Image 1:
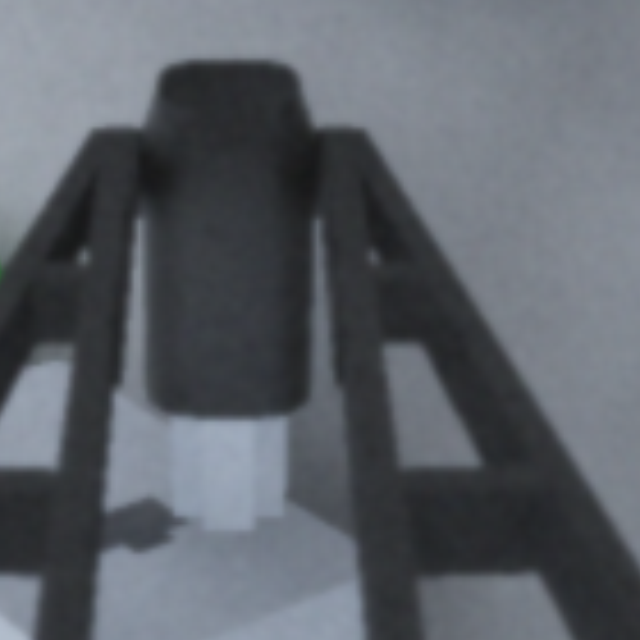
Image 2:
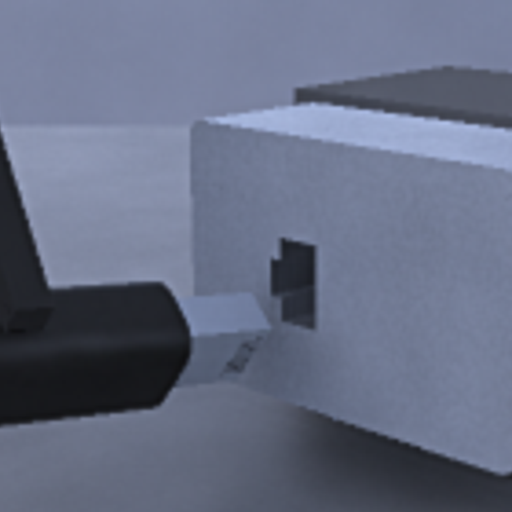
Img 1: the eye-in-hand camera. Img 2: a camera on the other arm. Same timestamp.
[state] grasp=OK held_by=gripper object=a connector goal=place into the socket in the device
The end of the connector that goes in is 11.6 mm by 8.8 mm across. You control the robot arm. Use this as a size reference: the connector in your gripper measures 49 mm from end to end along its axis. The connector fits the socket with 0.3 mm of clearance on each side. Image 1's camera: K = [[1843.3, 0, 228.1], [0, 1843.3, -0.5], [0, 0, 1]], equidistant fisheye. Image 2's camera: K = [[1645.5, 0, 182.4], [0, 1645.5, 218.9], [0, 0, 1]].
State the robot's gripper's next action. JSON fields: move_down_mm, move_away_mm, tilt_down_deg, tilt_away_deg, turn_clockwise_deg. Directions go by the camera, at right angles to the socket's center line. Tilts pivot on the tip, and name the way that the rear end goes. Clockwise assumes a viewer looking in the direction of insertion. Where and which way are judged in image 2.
{"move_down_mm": -5.3, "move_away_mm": -9.5, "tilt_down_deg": 8, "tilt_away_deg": -2, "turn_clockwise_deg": -38}
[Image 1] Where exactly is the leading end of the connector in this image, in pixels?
(228, 499)
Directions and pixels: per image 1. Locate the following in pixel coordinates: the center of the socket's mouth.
(125, 524)
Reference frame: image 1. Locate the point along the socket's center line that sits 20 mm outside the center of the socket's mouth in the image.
(128, 357)
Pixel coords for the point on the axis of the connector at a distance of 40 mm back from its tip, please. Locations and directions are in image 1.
(228, 166)
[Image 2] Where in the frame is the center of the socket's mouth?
(298, 284)
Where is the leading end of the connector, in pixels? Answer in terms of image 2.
(245, 336)
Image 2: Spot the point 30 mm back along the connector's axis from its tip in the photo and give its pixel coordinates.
(62, 353)
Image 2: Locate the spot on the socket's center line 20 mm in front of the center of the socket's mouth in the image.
(186, 311)
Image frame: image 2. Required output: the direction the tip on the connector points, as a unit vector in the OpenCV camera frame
[0.82, -0.03, 0.57]
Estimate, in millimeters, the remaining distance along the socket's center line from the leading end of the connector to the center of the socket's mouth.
3.7 mm
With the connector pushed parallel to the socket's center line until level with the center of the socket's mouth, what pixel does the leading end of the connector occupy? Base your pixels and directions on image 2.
(264, 331)
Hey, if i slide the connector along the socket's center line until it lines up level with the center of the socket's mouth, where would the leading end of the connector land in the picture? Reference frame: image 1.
(227, 529)
